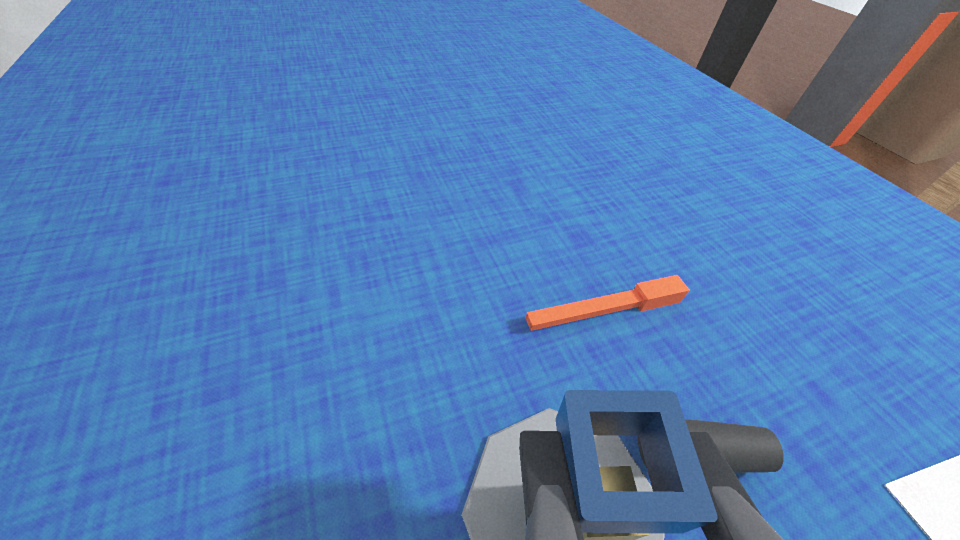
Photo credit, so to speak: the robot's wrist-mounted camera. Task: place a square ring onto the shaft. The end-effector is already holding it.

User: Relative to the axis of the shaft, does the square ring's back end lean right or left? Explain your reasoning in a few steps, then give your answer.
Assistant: Leading end at (614, 469)
10 mm back along its center line: (626, 456)
If it were straight, that would be at (629, 457)
The difference has a component of 3.1 px left
At about 4.49 px/mm, that's 3.1 / 4.49 = 0.7 mm
Its back end leans asin(0.7 / 10) = 4° that way, so its leading end points right
=> left
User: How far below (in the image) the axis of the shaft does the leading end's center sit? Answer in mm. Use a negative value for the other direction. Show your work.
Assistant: Leading end at (614, 469), shaft at (610, 499)
Gap along the axis ≈ 6.3 mm
Pushed straight on, it lands at (606, 475)
Its miss has a component of 24.3 px up in the image
Scale that way ≈ 4.67 px/mm
Offset = 24.3 / 4.67 = 5.2 mm
=> -5.2
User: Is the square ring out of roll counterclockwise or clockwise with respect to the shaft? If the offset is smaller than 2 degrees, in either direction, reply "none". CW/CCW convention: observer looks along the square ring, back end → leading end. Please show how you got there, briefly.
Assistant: Across its leading end, its midline runs from (603, 415) to (627, 533)
Matched to the shaft, that would run from (601, 415) to (630, 533)
So it's rolled about 3° clockwise
=> clockwise
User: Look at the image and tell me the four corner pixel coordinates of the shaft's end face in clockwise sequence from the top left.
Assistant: (574, 467), (630, 465), (649, 534), (587, 537)
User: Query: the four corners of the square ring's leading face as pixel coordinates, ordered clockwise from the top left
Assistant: (554, 415), (652, 416), (686, 534), (568, 532)
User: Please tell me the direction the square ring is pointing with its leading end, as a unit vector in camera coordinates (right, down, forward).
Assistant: [0.01, 0.66, 0.75]
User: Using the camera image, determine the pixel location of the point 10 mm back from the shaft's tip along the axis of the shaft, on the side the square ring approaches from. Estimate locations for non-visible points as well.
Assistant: (624, 490)
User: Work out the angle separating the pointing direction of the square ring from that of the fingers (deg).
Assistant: 67 degrees
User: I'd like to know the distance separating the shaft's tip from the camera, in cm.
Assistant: 11.2 cm
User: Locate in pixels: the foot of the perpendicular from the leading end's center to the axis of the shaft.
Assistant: (618, 494)
